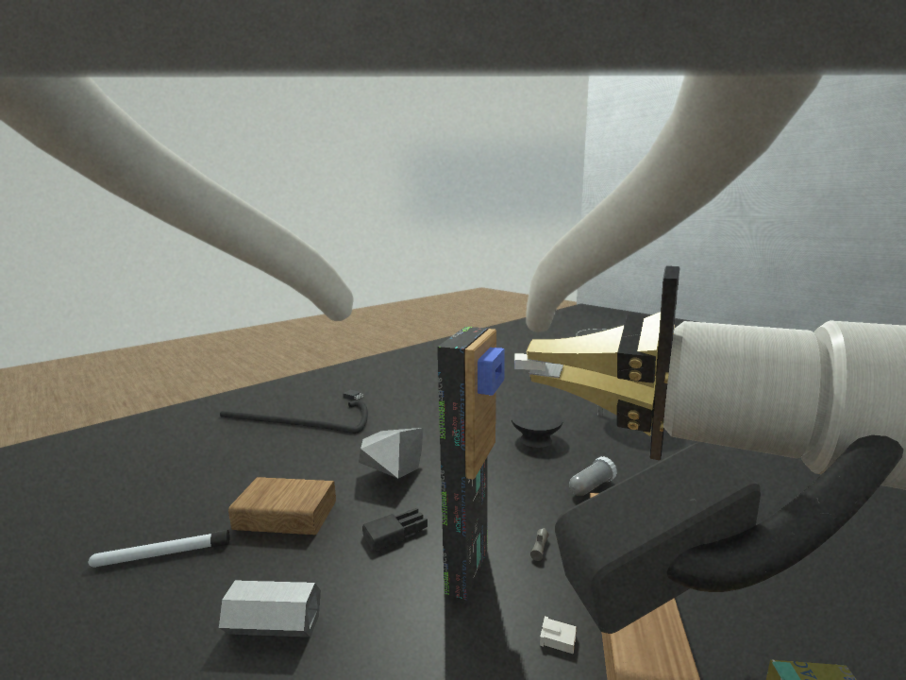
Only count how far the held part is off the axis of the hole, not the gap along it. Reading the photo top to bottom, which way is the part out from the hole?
Toward the top
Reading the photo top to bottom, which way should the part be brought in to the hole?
Toward the bottom
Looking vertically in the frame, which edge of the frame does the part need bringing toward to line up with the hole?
The bottom edge
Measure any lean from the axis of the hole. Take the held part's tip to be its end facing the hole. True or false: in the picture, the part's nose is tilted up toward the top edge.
False
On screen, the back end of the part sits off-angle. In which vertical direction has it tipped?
Up
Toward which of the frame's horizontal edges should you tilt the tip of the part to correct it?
Toward the top edge
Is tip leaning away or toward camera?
toward
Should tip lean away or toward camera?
away
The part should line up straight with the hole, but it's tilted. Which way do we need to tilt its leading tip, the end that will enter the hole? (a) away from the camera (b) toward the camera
a
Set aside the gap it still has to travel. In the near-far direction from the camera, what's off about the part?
It's too far from the camera.
